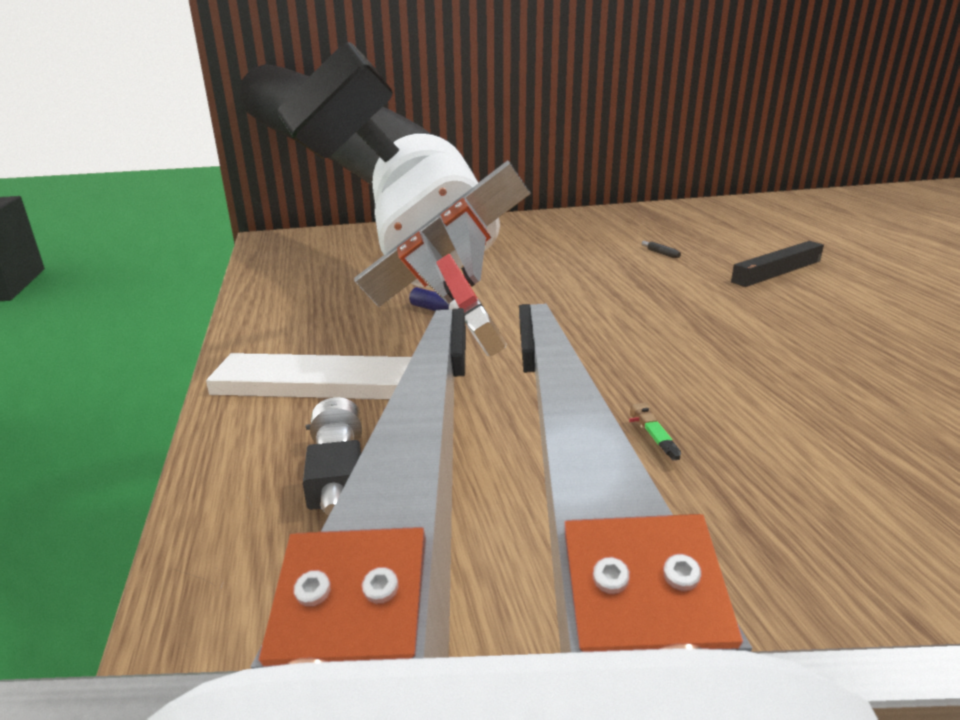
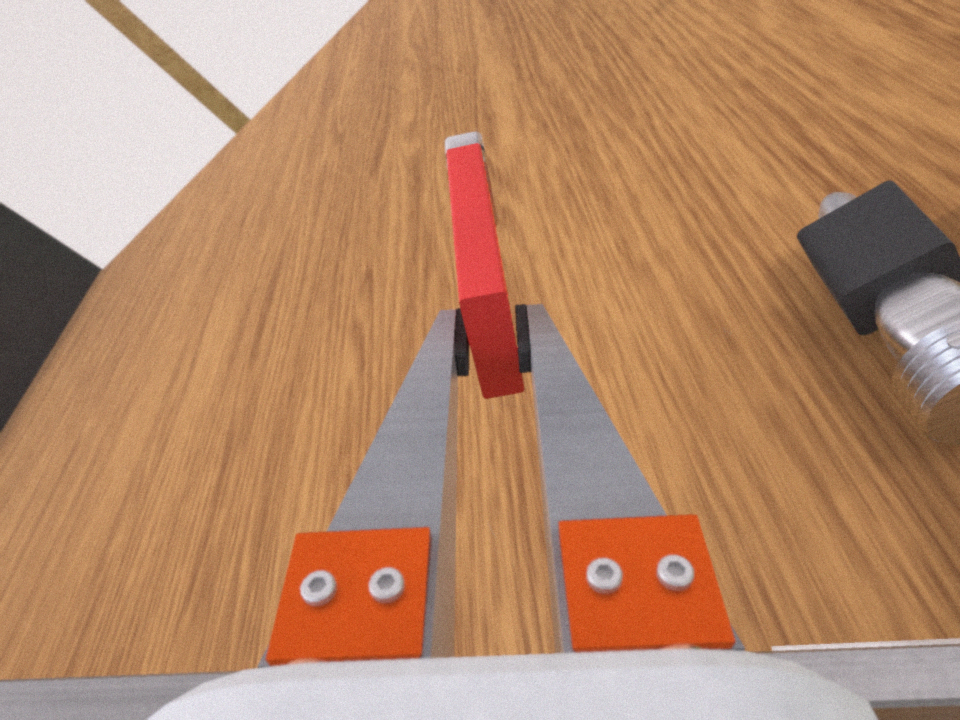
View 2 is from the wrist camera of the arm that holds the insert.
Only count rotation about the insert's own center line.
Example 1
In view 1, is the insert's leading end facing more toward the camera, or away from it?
Toward
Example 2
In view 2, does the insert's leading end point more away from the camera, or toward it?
Away
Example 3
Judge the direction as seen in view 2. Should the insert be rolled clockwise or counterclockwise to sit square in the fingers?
Clockwise
